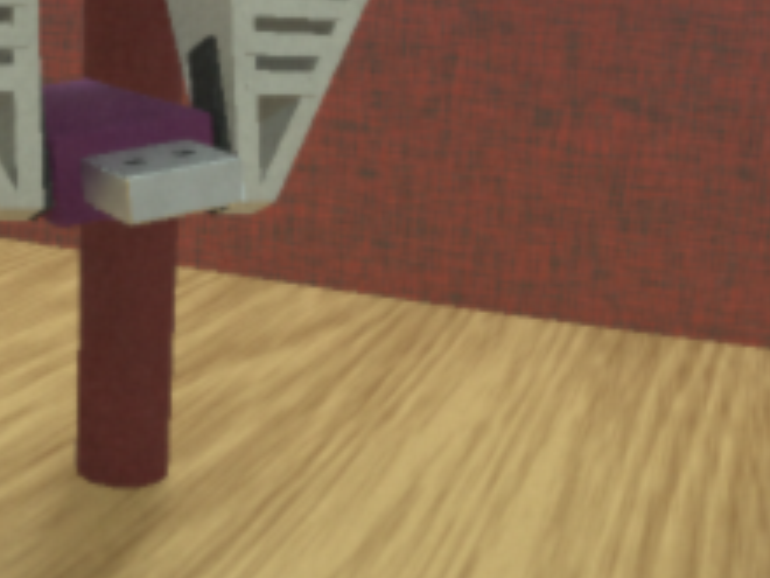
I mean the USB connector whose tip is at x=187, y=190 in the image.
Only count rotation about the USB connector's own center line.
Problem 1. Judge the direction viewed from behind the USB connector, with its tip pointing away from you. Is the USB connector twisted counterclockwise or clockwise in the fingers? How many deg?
clockwise, 9°
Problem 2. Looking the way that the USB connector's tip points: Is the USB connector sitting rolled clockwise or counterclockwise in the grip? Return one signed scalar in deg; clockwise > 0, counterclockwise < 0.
9
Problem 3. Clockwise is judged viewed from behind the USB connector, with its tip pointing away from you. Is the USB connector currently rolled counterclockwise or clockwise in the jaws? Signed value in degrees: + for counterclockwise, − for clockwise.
-9
